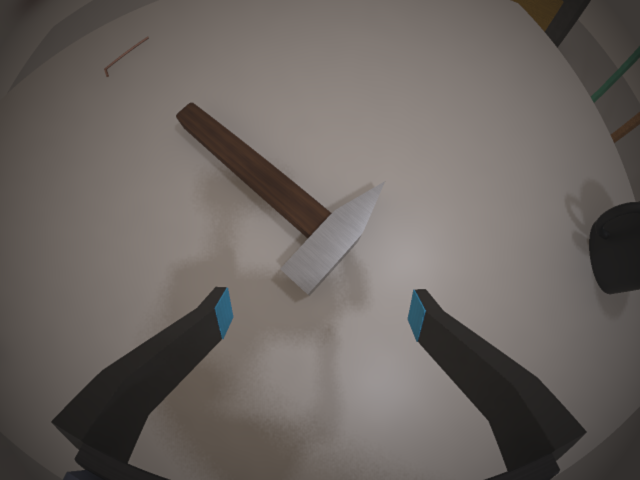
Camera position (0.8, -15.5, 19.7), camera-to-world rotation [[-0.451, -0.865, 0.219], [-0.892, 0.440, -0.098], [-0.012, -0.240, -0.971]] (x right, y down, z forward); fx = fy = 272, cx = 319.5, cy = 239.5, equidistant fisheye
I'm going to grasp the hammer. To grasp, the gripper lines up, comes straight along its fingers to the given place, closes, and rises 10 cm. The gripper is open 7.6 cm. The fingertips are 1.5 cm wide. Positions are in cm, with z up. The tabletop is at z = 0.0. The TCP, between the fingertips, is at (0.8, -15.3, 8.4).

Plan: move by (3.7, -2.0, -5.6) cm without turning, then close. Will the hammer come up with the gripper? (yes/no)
no

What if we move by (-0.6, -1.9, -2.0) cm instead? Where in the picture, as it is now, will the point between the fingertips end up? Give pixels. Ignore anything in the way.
(361, 299)

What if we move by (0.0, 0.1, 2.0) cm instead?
(315, 308)
